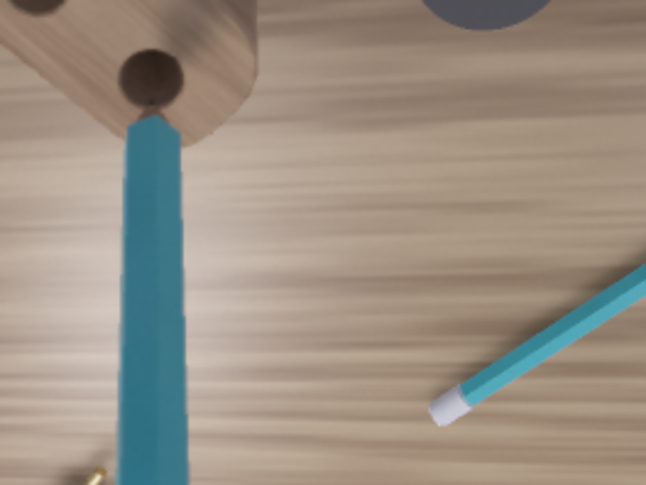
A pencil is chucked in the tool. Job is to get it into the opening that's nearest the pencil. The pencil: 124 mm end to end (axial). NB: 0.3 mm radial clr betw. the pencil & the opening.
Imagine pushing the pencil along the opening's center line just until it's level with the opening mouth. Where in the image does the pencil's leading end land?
(152, 98)
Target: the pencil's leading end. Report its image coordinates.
(151, 104)
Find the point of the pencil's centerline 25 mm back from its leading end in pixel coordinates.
(151, 202)
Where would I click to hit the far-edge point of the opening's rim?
(150, 108)
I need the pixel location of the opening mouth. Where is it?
(151, 80)
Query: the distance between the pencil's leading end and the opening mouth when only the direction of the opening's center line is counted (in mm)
1
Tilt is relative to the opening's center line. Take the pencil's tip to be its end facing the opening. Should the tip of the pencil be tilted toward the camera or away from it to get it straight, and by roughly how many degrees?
Toward the camera, 5°
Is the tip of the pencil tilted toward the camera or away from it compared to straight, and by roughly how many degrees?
Away from the camera, 5°
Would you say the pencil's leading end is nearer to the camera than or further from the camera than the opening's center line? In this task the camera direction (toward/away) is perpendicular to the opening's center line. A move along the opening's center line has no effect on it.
further
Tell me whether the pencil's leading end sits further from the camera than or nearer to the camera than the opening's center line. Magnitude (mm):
3 mm further
